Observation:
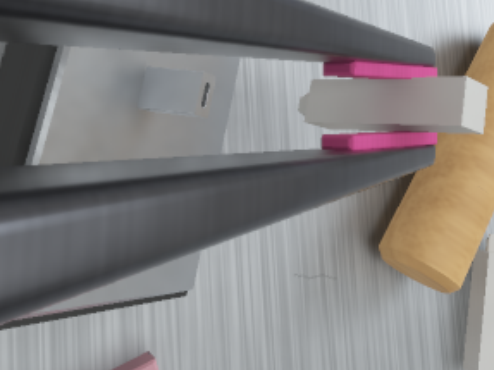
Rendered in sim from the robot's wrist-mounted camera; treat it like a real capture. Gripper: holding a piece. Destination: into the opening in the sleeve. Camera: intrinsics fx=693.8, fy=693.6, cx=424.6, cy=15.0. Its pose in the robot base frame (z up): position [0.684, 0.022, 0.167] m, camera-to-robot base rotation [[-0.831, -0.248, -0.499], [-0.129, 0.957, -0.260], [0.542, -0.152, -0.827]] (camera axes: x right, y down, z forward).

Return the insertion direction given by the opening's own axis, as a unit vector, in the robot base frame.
[0.71, 0.00, -0.71]

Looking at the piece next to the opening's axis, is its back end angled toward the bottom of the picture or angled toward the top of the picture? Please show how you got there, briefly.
Tip at [300, 104]
30 mm back along its center line: [440, 105]
If it were straight, that would be at [462, 121]
The difference has a component of 13.5 px toward the top of the picture
At about 6.13 px/mm, that's 13.5 / 6.13 = 2.2 mm
Its back end leans asin(2.2 / 30) = 4° that way, so its tip points toward the bottom of the picture
Answer: Up

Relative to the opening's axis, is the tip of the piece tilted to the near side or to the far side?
Far side

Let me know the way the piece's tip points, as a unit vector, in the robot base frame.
[0.40, 0.03, -0.91]

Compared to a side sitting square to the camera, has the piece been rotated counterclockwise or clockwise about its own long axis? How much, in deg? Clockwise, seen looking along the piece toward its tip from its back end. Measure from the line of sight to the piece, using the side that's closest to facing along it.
Unclear from this view: somewhere between 35 deg clockwise and 2 deg clockwise. I'd look again from closer, or from another side.

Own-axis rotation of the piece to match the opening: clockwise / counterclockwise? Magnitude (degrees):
Can't tell exactly from this view: probably between 16 deg clockwise and 18 deg counterclockwise. I'd look again from closer, or from another side.

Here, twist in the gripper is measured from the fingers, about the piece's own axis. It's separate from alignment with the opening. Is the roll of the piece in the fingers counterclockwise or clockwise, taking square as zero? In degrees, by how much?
Unclear from this view: somewhere between 23 deg clockwise and 10 deg counterclockwise. A closer look or another angle would help.

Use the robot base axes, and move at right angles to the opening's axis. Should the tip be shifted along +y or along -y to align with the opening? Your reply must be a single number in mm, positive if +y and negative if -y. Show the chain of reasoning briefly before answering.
Move toward the bottom of the picture ≈ 0.1 mm, along [-0.09, 0.99, -0.09]
Move to the far side ≈ 0.0 mm, along [-0.70, -0.12, -0.70]
y: 0.1 × 0.99 + 0.0 × -0.12 = 0.1 mm
Answer: 0.1

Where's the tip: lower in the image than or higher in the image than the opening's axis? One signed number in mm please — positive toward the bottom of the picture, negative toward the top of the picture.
-0.1

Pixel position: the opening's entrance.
[205, 95]

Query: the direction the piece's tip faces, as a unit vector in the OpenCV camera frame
[-0.83, 0.07, 0.55]

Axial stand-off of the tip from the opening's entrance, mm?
19.1 mm

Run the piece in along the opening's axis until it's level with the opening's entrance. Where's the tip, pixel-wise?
[205, 94]

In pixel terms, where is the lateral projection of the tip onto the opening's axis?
[300, 105]
